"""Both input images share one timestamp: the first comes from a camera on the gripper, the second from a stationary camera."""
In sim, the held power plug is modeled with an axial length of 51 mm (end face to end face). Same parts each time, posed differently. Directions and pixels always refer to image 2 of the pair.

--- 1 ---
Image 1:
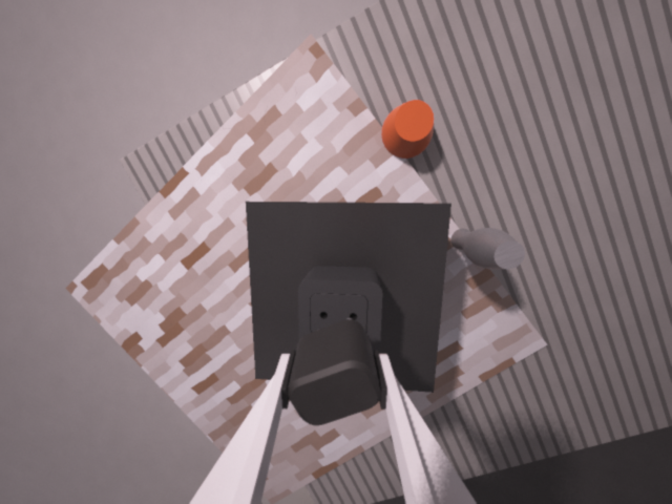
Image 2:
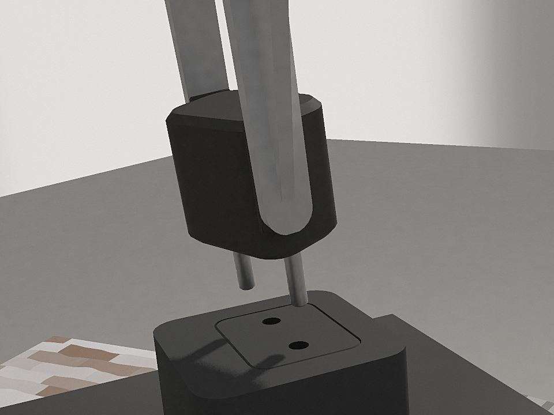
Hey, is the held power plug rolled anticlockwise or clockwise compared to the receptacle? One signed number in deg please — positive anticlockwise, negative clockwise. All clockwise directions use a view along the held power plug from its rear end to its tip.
23.9
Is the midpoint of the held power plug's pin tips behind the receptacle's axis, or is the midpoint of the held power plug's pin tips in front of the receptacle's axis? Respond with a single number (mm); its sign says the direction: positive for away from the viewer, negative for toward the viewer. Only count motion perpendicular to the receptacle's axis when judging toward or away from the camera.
1
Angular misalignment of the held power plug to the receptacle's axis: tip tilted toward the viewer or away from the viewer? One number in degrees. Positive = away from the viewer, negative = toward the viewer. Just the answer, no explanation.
7.2

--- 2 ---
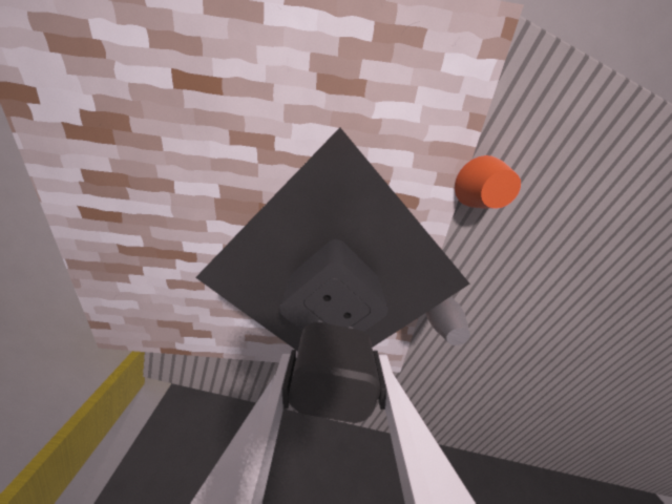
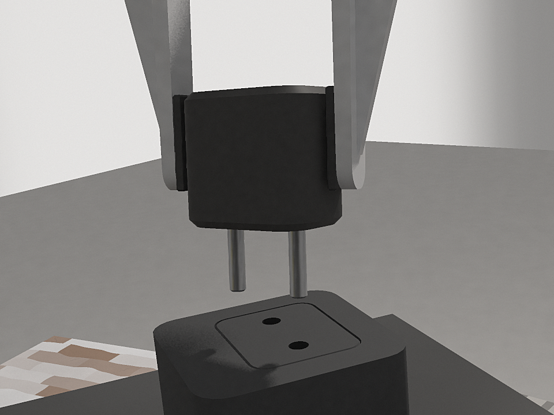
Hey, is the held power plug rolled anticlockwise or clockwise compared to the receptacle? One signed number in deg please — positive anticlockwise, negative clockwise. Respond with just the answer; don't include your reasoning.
33.8
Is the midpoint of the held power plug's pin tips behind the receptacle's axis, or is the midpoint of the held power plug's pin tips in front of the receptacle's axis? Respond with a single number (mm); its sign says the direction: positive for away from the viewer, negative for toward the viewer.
-3
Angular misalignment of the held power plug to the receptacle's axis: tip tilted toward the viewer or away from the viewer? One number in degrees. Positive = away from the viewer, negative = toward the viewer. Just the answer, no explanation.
-8.6

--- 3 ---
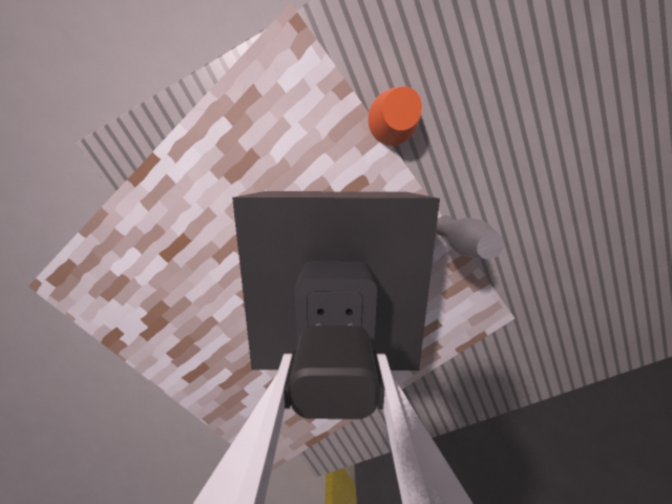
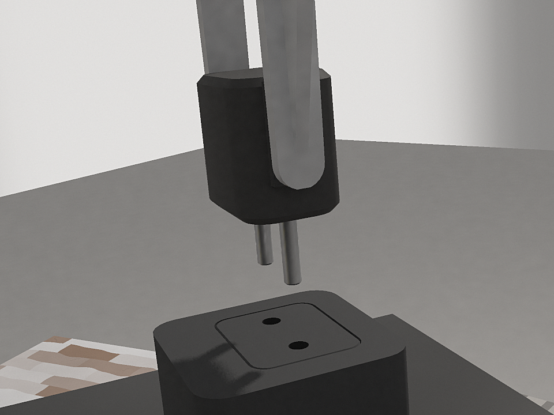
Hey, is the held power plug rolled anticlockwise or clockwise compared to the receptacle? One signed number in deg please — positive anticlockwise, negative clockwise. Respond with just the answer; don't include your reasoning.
0.0
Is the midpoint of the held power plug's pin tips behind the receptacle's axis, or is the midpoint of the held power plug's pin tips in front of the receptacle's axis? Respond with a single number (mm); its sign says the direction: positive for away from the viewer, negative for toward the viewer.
0
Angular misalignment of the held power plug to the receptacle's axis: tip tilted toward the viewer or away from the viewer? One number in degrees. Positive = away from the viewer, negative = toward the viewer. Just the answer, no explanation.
0.0

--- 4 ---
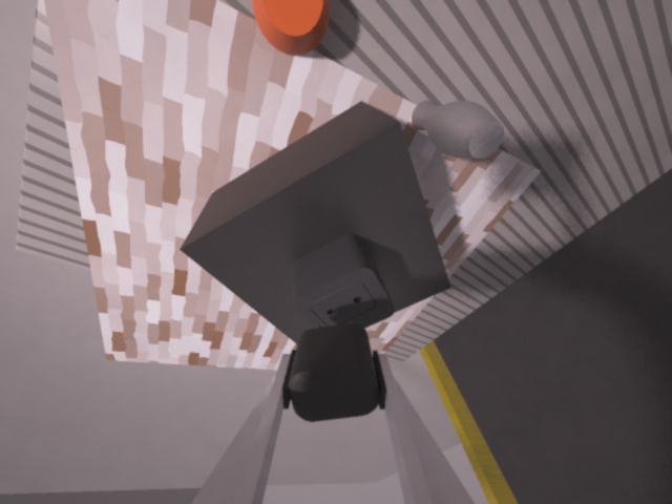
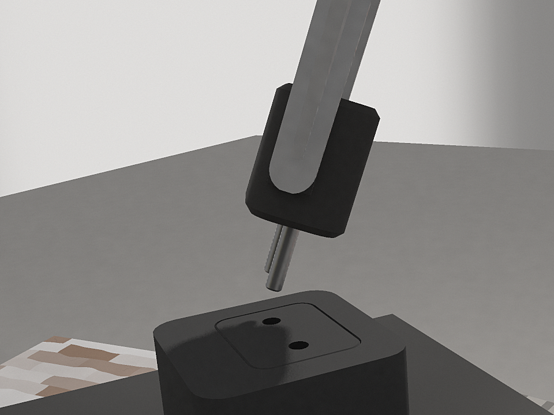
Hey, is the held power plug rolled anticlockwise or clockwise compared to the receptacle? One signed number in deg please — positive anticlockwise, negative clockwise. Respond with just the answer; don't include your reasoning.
-20.0
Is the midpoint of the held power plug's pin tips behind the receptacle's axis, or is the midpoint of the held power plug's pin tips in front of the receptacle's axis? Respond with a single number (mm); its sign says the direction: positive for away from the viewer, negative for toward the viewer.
8
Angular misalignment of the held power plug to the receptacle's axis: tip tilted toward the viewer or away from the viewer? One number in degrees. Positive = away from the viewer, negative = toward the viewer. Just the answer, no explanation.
-5.6

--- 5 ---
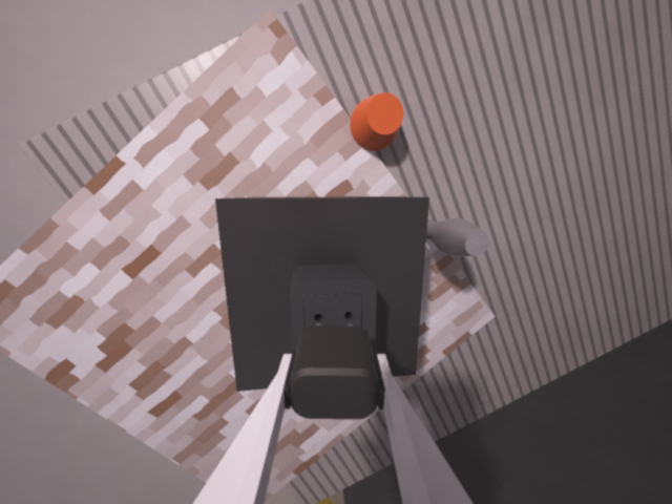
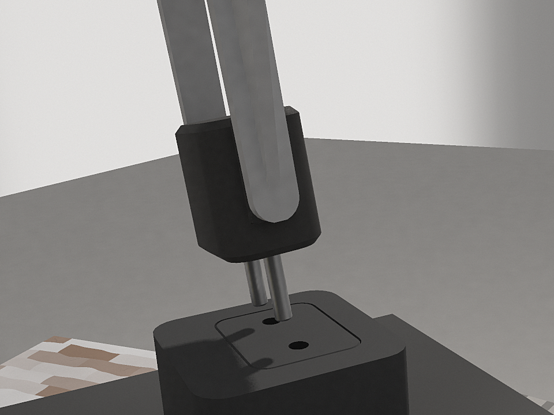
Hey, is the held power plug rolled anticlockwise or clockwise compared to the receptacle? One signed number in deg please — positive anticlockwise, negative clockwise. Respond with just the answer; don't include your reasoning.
-1.2
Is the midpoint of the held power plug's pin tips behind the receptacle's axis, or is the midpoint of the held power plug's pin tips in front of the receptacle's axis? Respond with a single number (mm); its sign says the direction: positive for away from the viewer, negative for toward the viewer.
-1
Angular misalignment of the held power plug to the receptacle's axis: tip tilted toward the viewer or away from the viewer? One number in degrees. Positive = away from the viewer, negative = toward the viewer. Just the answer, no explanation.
-5.5

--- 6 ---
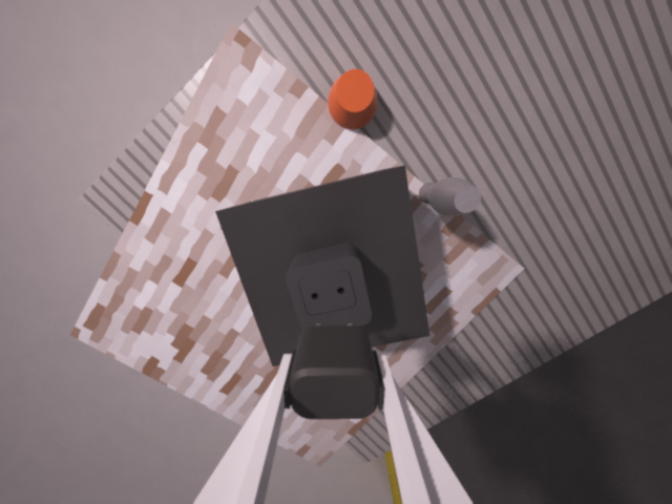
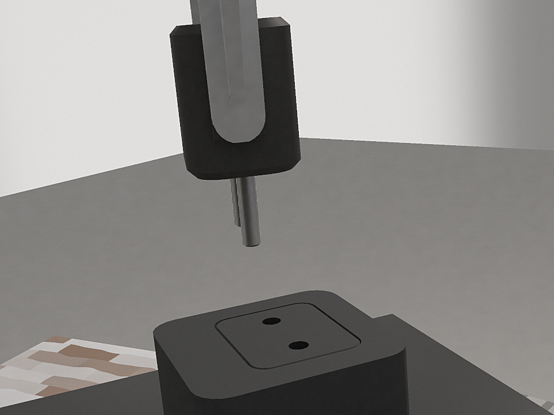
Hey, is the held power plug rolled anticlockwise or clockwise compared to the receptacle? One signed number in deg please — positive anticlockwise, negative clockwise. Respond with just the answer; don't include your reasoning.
-12.8
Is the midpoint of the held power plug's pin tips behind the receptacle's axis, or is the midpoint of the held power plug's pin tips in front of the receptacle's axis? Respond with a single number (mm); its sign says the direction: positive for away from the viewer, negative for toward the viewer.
-6
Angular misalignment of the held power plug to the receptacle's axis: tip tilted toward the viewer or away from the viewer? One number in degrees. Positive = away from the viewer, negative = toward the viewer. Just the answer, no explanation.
0.0
